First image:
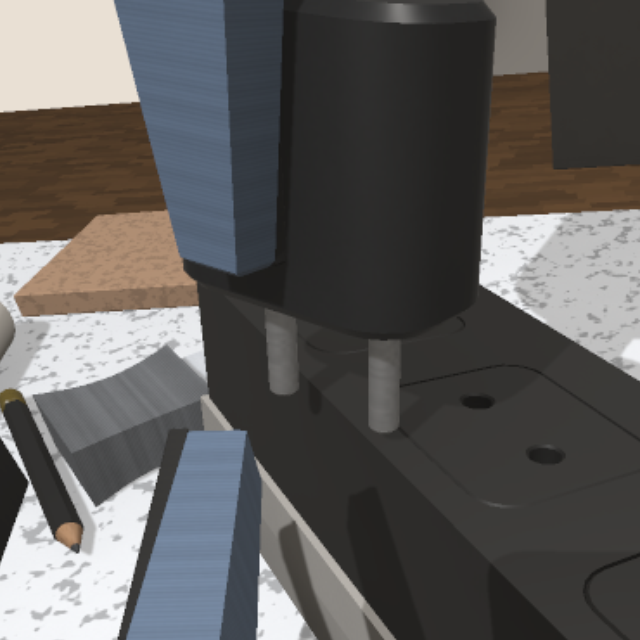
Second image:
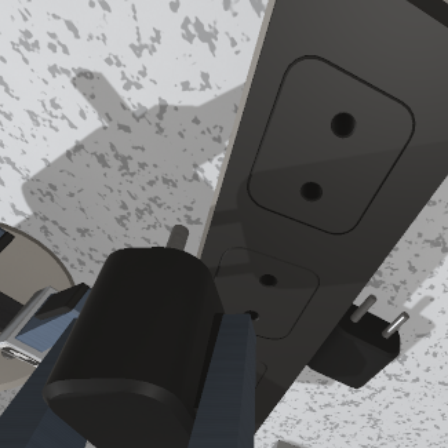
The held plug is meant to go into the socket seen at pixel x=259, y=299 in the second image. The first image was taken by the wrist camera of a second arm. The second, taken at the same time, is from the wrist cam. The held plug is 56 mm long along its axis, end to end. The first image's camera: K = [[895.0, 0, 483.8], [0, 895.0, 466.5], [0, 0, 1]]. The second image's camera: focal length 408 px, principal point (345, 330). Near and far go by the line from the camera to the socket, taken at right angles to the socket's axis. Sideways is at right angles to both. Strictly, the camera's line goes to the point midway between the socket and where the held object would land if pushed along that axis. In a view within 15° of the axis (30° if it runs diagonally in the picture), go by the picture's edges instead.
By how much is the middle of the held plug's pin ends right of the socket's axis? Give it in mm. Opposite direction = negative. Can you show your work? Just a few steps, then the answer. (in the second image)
Tip at (191, 256), socket at (259, 299)
Gap along the axis ≈ 2.7 mm
Pushed straight in, it lands at (193, 250)
Its miss has a component of 74.5 px left
Scale that way ≈ 3.3 px/mm
Offset = 74.5 / 3.3 = 22.6 mm
=> -22.6
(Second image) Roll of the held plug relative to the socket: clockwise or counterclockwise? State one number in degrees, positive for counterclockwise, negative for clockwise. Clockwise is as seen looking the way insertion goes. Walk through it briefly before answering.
Across its tip, its midline runs from (184, 256) to (198, 256)
Matched to the socket, that would run from (183, 254) to (198, 258)
So it's rolled about 26° counterclockwise
=> 26
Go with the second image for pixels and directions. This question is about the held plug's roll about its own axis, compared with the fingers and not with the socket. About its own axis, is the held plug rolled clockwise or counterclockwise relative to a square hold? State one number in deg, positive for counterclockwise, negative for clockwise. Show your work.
Across its tip, its midline runs from (184, 256) to (198, 256)
Square in the fingers, that would run from (184, 256) to (198, 256)
So it's rolled about 0°
=> 0
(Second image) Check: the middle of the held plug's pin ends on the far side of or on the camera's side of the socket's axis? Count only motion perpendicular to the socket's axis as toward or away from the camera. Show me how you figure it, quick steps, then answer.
The second image: tip at (191, 256), socket at (259, 299)
The first image: tip at (332, 408), socket at (509, 426)
Let g be the gap along the axis, d the offset away from the second image's camera, and s the offset to the right in the second image
s ≈ -22.5 mm
In the second image it looks -9.5 mm out along the axis: 0.74 g + 0.67 d + 0.07 s = -9.5
In the first image it looks 0.4 mm out along the axis: 0.88 g - 0.35 d + 0.32 s = 0.4
Solving: g = 2.7 mm, d = -14.8 mm
=> Camera's side
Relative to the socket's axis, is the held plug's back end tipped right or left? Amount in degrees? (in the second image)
0 degrees
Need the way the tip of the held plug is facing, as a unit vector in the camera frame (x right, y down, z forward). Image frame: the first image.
[-0.07, 0.85, 0.52]
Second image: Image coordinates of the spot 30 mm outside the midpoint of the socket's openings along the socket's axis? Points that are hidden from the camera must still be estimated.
(249, 374)
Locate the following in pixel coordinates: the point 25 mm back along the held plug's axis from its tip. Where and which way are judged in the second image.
(171, 322)
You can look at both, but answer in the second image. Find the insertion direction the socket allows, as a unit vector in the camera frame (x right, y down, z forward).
[-0.03, -0.78, 0.62]
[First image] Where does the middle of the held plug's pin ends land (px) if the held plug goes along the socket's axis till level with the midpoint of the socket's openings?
(333, 424)
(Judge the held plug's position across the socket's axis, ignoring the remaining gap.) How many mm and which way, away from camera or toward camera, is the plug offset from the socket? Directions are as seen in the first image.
1.2 mm toward the camera.
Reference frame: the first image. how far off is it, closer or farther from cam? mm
closer, 1.2 mm
